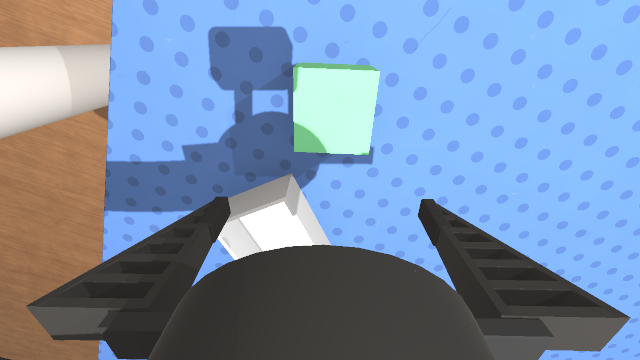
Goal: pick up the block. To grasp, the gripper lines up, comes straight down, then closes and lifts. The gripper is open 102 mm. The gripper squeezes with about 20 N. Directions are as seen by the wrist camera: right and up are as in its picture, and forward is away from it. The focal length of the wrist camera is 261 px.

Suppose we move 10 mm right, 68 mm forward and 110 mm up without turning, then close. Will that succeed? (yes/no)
no

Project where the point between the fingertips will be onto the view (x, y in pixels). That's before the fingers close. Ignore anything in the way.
[335, 59]

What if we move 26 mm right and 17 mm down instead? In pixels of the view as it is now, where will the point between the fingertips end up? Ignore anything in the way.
[372, 237]

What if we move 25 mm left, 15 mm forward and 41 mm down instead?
[281, 272]

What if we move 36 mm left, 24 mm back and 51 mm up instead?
[244, 98]

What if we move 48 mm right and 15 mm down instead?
[412, 233]

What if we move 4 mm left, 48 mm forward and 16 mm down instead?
[316, 221]

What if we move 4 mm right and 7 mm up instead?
[331, 193]

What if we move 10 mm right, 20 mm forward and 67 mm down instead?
[339, 312]
